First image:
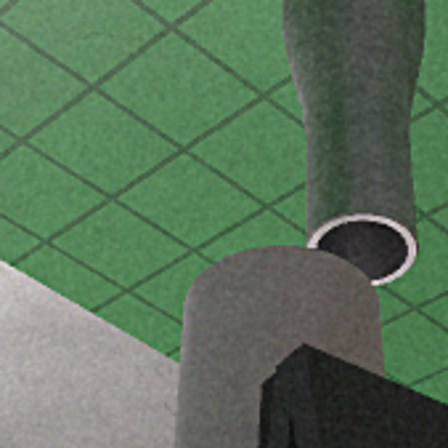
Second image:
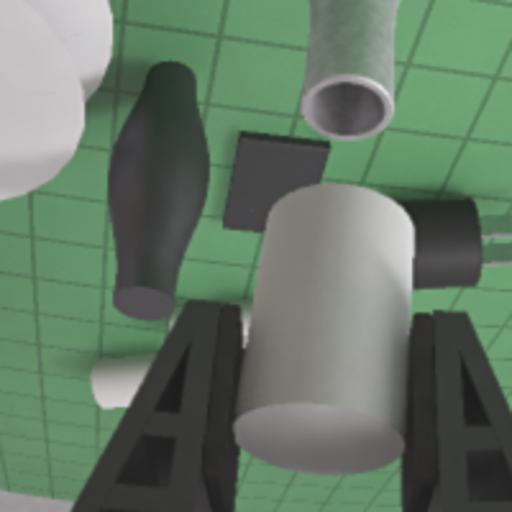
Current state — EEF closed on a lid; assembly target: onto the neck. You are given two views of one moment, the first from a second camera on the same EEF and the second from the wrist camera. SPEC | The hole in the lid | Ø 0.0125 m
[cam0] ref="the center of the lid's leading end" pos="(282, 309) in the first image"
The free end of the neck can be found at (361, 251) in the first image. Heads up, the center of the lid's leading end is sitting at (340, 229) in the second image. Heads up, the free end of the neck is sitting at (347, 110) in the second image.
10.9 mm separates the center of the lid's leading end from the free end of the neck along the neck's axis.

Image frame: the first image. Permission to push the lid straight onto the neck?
No. Move the lid 0.7 cm right and 0.5 cm away from the camera. Then guide it straight on.

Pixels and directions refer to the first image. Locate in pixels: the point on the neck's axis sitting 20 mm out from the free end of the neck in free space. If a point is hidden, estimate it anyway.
(368, 435)

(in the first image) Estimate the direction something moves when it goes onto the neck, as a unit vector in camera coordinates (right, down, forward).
[0.02, -0.65, 0.76]

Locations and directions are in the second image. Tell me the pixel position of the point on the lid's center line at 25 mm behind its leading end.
(319, 423)

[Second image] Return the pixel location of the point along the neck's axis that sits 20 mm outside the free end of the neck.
(338, 247)

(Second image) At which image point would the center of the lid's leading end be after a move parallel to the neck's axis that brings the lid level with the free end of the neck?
(344, 160)

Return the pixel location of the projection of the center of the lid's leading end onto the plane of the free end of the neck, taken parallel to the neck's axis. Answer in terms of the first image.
(284, 216)
